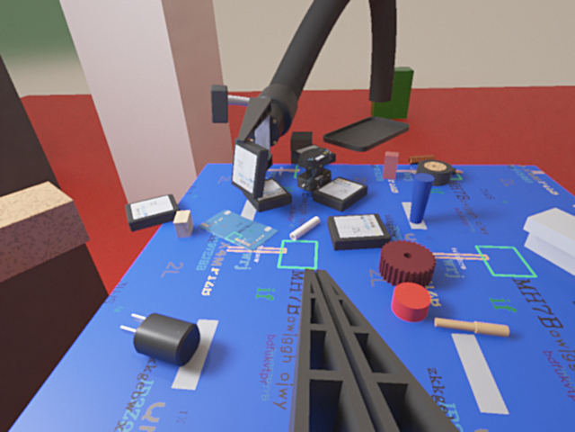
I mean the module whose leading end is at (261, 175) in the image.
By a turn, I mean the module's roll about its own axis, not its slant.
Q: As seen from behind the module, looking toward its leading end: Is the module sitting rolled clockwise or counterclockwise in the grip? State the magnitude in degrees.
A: Counterclockwise, 12 degrees
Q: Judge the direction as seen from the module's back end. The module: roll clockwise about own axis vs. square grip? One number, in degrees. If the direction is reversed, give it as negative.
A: -12
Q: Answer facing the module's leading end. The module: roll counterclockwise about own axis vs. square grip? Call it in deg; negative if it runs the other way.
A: -12
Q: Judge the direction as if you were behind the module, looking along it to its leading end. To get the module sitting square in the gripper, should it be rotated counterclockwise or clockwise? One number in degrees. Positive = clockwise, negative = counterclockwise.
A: 12
